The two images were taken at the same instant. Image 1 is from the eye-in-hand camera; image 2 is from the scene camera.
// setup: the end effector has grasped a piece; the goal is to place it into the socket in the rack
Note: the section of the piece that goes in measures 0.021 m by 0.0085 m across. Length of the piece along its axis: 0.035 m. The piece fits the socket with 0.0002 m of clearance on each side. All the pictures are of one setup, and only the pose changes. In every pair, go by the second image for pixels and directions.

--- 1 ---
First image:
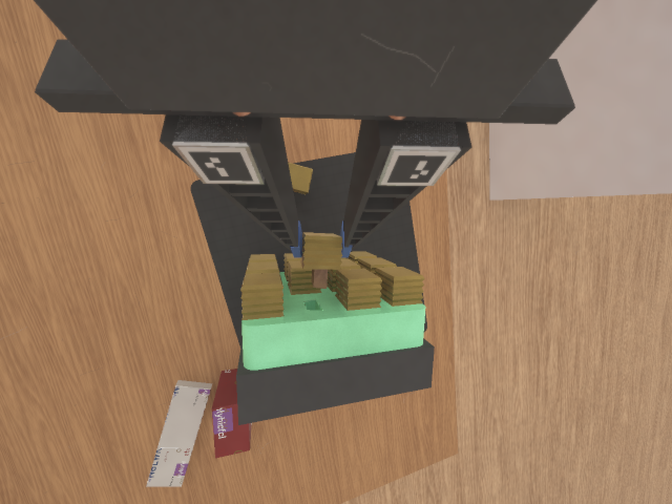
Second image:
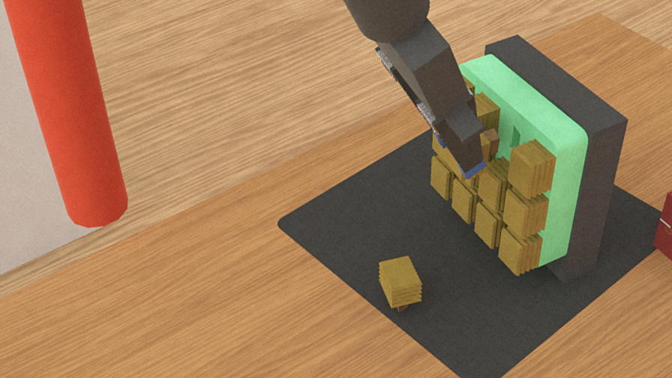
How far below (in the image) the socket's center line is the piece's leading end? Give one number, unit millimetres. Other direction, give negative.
-3.5
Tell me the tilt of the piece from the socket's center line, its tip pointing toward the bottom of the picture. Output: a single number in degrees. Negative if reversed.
1
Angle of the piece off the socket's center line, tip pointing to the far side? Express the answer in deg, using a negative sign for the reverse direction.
-3
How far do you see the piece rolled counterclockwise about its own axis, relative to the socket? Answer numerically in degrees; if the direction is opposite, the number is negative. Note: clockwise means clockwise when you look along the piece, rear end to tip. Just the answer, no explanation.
-5
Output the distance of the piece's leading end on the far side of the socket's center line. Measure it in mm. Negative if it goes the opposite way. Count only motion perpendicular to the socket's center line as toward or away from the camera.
2.3
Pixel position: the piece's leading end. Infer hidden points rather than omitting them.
(495,141)
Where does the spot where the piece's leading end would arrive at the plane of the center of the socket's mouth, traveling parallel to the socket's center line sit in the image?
(512,135)

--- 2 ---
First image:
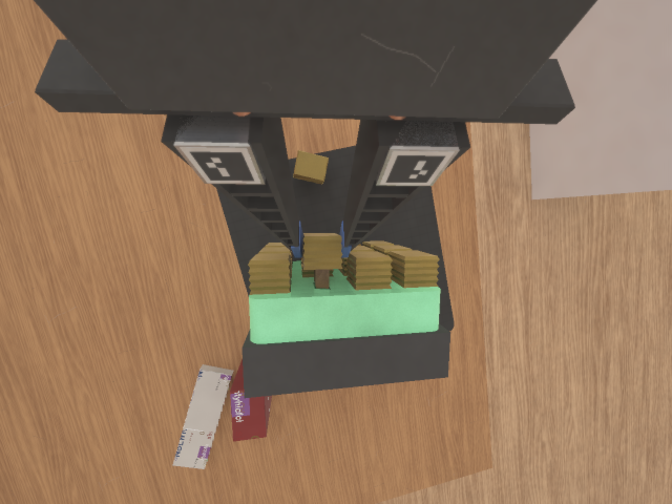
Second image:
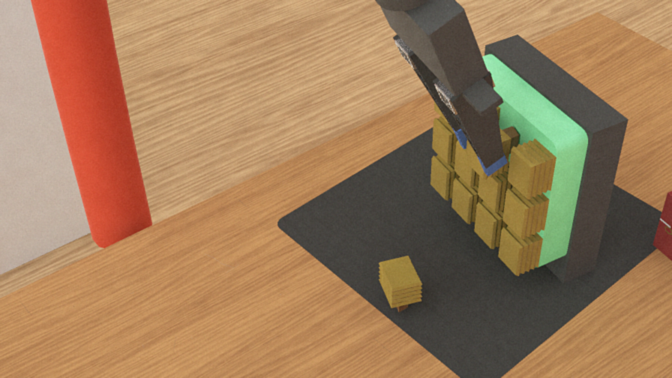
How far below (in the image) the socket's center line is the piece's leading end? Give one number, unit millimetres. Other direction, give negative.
0.2
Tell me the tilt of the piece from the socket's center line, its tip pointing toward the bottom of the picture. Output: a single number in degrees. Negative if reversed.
0
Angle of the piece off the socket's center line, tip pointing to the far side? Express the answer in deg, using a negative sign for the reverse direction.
0
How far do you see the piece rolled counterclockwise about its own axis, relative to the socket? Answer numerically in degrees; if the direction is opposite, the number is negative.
0
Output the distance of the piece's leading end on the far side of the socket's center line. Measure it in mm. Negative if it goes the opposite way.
0.1
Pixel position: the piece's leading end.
(515,139)
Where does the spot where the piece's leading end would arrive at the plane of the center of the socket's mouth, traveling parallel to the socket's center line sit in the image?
(515,139)
